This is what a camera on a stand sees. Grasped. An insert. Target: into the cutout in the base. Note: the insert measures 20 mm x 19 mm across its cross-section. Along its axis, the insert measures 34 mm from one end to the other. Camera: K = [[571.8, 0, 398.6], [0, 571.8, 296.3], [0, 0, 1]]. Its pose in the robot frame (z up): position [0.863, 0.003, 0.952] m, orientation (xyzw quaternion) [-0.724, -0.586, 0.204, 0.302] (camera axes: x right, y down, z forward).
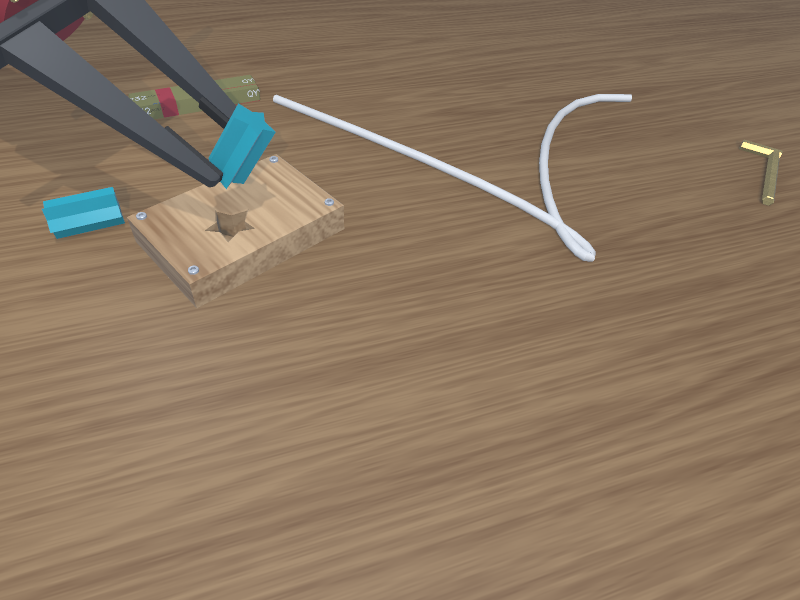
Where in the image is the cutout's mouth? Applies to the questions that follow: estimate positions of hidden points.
[230, 223]
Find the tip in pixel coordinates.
[223, 173]
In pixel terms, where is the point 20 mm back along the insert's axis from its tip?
[241, 143]
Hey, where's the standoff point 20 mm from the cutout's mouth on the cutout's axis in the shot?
[223, 191]
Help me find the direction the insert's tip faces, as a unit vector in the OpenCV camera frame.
[-0.58, 0.58, 0.57]
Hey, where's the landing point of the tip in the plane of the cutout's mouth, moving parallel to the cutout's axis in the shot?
[231, 217]
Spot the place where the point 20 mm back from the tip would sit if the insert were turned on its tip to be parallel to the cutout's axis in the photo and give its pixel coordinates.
[215, 136]
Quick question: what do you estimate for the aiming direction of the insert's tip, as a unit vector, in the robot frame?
[-0.08, -0.53, -0.84]
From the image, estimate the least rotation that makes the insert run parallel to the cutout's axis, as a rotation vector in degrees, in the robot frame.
[32, -5, 0]
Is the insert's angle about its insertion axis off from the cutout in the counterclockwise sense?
Yes.
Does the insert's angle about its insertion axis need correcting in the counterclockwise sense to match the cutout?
No.
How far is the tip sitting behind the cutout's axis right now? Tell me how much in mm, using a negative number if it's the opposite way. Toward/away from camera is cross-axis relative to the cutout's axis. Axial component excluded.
+4
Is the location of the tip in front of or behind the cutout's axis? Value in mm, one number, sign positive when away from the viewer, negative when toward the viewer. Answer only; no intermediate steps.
+4
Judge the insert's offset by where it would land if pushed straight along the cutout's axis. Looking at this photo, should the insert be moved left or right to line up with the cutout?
It should be moved left.
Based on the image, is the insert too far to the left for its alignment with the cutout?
No
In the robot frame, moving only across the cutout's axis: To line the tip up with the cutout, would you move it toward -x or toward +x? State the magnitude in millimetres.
4 mm +x
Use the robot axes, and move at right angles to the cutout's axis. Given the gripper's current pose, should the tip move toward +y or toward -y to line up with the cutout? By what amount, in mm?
1 mm -y
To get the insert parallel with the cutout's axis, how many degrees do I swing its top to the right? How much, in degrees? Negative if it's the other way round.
-31
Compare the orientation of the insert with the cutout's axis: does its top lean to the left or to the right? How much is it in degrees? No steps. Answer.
31° right
